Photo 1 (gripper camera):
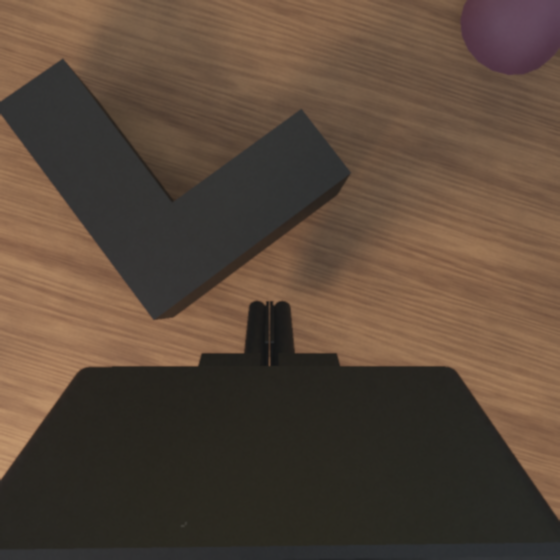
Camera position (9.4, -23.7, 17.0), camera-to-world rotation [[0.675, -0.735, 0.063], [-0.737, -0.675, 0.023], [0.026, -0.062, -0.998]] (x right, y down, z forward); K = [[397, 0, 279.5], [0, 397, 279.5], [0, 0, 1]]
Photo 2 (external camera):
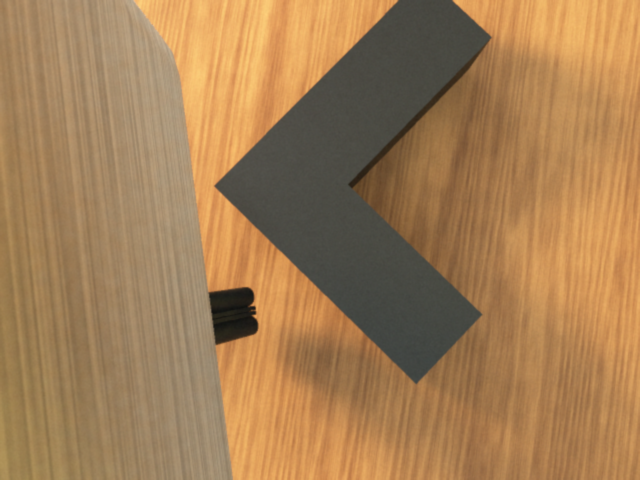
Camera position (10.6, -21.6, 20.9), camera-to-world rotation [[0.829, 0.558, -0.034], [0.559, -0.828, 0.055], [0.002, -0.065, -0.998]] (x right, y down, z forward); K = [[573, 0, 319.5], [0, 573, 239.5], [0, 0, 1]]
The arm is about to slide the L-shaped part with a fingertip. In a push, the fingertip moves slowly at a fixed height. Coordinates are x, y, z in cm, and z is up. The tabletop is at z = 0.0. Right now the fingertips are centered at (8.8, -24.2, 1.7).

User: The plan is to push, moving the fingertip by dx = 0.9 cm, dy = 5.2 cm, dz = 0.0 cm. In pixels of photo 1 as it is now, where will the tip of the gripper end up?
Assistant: (188, 215)

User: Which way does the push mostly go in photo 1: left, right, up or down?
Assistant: up

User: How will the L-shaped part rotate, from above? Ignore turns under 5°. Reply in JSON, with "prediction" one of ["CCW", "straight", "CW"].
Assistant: {"prediction": "straight"}
